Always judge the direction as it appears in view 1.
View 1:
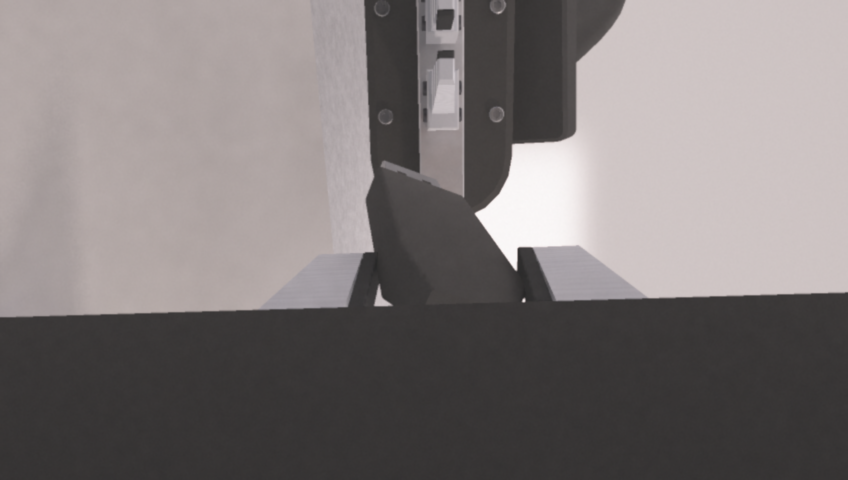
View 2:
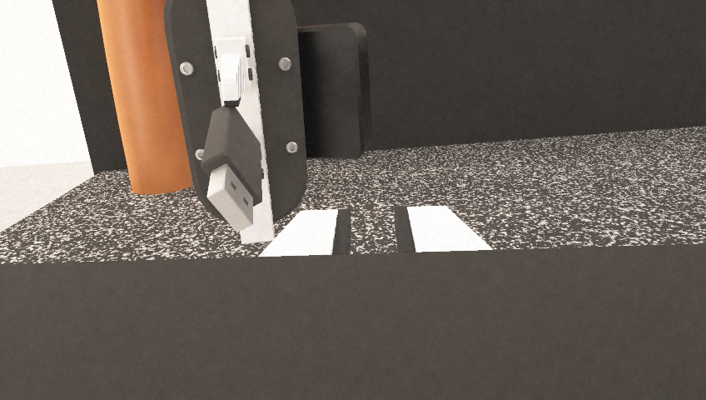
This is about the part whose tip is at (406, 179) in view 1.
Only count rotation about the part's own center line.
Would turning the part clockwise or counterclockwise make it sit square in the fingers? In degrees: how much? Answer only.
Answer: counterclockwise, 26°

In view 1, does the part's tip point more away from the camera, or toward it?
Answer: away

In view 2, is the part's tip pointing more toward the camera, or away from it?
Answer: toward
